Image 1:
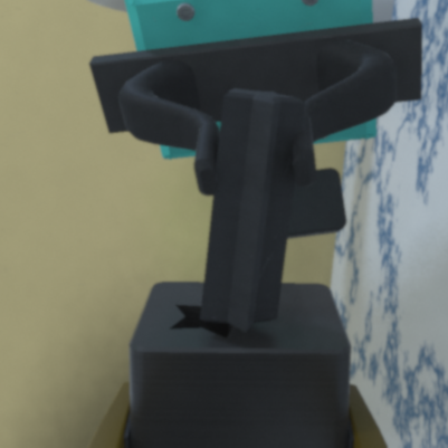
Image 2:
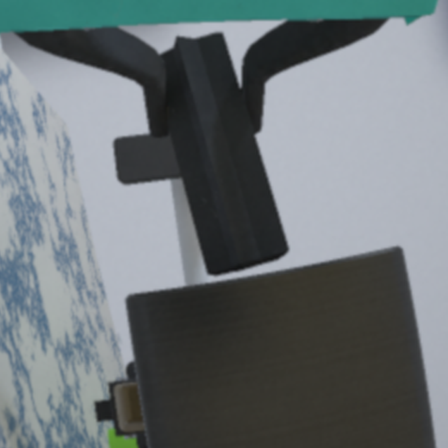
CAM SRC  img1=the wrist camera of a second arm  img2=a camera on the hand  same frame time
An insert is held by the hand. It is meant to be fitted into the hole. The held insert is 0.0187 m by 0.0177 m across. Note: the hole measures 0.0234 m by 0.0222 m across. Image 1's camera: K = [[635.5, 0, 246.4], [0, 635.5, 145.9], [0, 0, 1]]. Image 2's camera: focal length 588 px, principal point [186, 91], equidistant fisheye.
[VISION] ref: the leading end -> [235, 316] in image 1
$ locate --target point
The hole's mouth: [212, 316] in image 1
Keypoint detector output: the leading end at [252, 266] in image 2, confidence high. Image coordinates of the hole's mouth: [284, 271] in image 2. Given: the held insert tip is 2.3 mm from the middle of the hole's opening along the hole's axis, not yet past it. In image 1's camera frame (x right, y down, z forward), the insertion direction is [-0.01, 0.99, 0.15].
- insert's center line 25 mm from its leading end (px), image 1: [247, 215]
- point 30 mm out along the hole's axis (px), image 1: [213, 197]
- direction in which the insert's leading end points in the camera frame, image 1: [-0.11, 0.98, 0.18]
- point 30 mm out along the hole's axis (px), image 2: [259, 134]
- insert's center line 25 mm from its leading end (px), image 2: [221, 158]
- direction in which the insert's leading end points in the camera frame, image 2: [0.25, 0.90, -0.35]
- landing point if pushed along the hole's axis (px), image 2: [254, 277]
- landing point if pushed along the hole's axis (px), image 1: [235, 325]
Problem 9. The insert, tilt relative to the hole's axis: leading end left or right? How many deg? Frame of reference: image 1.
6° left
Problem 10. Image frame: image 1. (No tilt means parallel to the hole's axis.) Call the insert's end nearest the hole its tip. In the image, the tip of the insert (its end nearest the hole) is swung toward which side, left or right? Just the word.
left
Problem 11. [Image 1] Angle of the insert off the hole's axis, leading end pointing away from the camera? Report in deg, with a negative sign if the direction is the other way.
2
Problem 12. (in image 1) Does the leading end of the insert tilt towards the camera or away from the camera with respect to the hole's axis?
away
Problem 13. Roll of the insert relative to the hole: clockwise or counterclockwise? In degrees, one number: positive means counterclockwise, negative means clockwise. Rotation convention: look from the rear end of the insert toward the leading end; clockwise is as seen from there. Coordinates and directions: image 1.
-4
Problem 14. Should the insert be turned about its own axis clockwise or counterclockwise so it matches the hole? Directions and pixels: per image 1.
counterclockwise
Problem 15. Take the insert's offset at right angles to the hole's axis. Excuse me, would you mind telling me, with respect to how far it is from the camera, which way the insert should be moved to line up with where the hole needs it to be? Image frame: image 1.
Farther from the camera
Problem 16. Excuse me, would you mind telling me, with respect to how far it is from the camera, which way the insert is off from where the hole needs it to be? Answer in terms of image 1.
Too near the camera
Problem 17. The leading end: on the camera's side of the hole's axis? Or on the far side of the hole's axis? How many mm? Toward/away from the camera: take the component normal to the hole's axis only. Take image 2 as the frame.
3.8 mm to the far side
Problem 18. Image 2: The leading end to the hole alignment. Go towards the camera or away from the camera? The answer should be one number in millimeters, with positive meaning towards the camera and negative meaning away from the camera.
3.8
